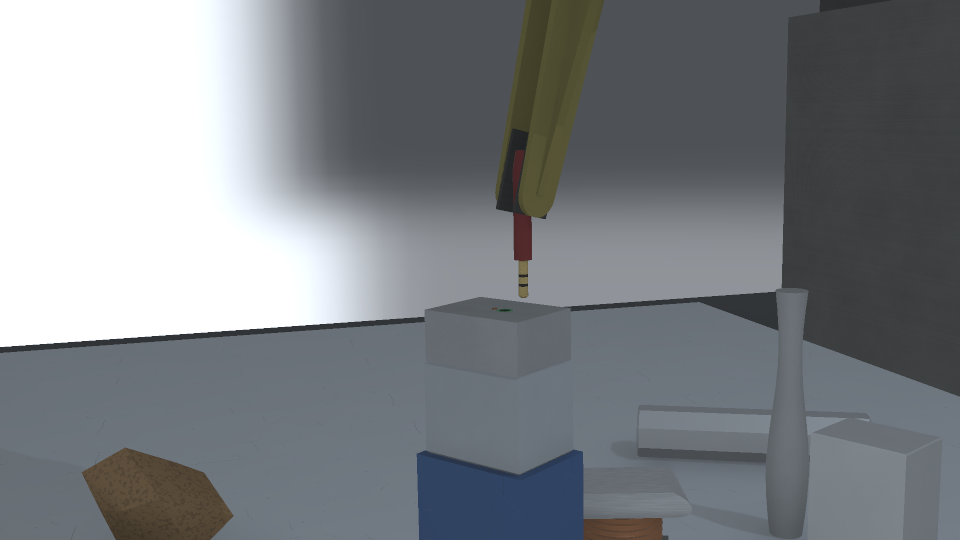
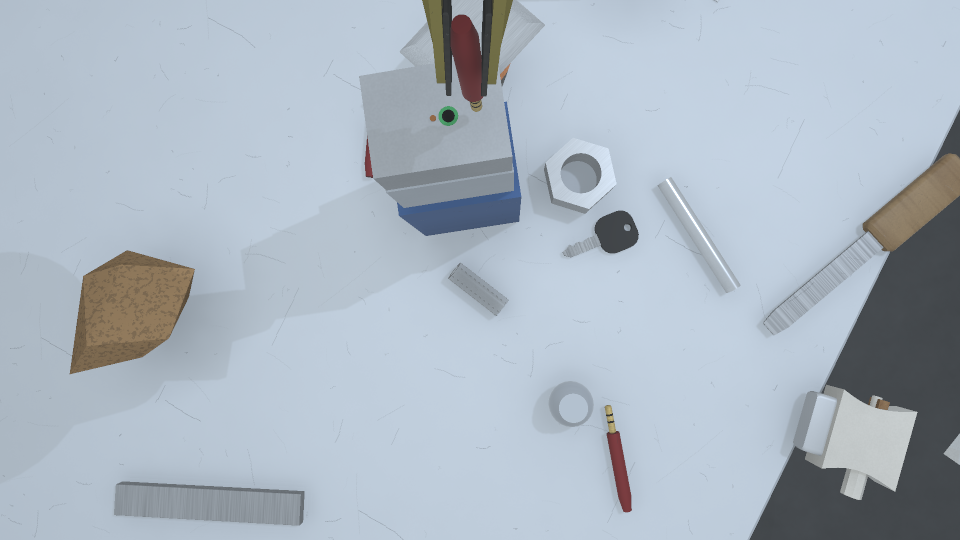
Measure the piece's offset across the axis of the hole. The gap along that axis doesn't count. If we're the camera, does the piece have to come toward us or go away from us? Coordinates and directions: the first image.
away from us

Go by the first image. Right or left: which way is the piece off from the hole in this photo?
It's off to the right.

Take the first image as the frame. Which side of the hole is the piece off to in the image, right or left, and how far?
Right, 7.0 mm
